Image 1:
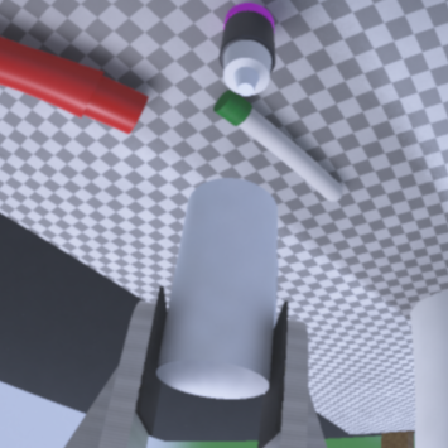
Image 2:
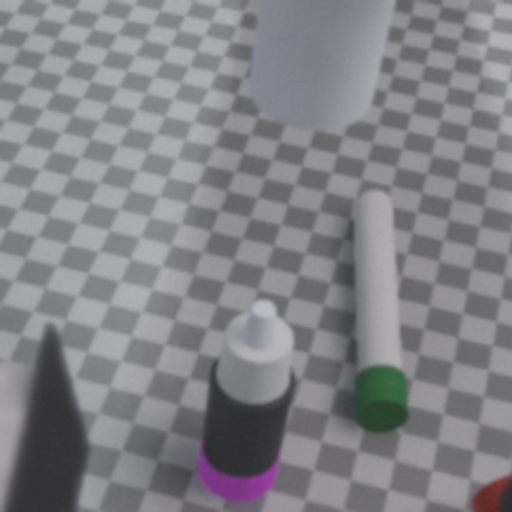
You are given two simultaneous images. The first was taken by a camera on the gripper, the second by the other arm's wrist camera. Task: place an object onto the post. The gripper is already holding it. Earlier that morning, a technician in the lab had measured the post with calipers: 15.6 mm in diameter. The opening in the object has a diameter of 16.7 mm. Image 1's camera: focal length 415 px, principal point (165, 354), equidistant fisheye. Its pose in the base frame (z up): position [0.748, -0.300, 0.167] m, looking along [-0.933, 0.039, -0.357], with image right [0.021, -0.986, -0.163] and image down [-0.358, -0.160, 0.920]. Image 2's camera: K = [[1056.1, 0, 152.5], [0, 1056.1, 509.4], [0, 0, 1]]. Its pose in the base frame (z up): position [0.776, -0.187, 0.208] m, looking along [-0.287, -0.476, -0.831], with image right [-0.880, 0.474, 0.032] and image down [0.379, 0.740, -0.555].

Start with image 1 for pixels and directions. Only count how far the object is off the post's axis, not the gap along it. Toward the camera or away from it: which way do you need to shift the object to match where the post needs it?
Toward
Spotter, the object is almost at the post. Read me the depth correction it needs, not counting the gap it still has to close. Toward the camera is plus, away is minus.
+1.4 mm
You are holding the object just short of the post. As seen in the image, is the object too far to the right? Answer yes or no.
No
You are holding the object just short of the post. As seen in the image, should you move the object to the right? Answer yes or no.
Yes
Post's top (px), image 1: (245, 89)
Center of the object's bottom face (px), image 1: (232, 209)
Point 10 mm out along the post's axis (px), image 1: (244, 107)
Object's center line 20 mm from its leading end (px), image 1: (224, 285)
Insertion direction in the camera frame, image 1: [0.16, -0.92, 0.36]
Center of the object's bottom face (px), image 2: (310, 92)
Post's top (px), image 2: (264, 308)
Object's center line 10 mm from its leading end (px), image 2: (320, 35)
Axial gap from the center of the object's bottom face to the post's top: 48.7 mm
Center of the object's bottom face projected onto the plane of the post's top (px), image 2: (272, 308)
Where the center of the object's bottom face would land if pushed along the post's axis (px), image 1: (242, 93)
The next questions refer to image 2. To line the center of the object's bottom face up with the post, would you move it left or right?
Left
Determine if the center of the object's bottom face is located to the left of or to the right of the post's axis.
Right
